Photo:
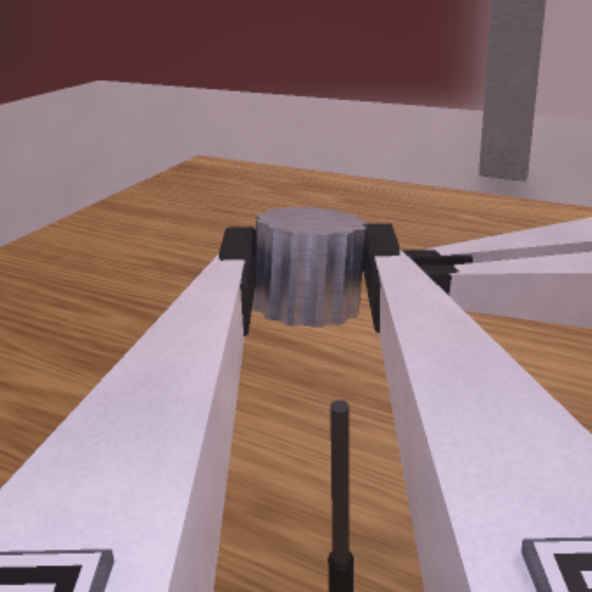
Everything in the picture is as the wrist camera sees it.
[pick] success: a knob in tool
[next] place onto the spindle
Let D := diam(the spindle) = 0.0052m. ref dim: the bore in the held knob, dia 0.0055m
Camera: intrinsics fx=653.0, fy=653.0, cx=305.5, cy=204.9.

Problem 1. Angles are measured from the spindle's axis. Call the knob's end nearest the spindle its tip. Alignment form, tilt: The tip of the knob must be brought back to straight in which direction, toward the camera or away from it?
The tip must be brought back 9° away from the camera.
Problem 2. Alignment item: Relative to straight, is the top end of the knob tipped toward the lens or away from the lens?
The top end is tipped 9° away from the lens.
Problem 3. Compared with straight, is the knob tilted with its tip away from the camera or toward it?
It's tilted with its tip toward the camera.
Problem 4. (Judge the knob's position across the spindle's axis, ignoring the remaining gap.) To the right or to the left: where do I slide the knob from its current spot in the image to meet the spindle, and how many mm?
To the right, 8.5 mm
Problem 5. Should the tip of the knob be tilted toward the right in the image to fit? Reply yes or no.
yes
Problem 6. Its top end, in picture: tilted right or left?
right
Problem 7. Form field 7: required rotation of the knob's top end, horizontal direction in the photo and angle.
Left, 5°
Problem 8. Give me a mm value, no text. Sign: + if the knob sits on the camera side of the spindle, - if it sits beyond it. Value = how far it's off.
-4.0
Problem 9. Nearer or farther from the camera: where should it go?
nearer
